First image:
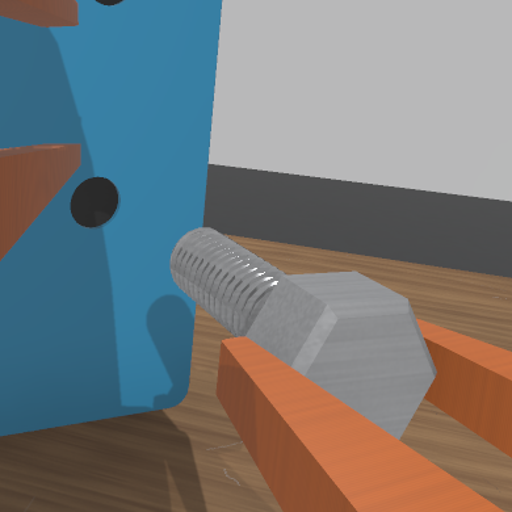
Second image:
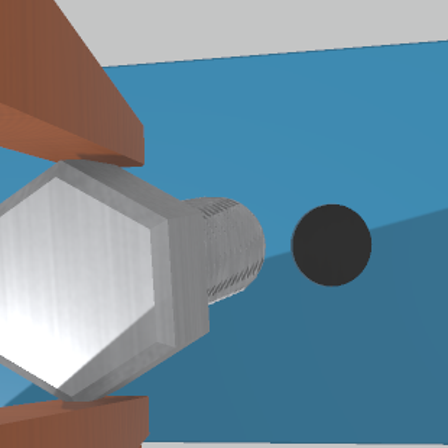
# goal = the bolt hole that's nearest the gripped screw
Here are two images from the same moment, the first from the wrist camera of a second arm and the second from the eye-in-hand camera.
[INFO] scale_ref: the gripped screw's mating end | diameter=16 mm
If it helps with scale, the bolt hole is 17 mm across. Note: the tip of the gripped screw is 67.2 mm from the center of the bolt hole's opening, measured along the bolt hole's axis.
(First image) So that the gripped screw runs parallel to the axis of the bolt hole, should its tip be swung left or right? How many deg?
left, 4.7 deg
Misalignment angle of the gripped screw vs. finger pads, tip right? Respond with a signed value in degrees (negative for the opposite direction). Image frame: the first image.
7.8
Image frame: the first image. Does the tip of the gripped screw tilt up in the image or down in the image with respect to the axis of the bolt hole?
down
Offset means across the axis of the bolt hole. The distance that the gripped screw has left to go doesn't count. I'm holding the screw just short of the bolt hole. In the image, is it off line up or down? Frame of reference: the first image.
up
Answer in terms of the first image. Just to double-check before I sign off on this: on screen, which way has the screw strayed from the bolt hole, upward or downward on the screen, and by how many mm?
Upward, 4.6 mm
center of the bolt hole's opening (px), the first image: (95, 203)
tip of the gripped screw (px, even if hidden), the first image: (200, 259)
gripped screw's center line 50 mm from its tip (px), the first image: (327, 355)
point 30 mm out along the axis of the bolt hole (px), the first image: (134, 231)
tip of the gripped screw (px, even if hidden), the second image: (219, 246)
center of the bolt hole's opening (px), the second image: (330, 245)
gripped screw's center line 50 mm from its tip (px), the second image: (97, 278)
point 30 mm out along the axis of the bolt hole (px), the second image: (299, 244)
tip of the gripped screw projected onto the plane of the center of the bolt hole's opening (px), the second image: (308, 247)
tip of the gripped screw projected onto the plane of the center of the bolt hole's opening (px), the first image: (95, 188)
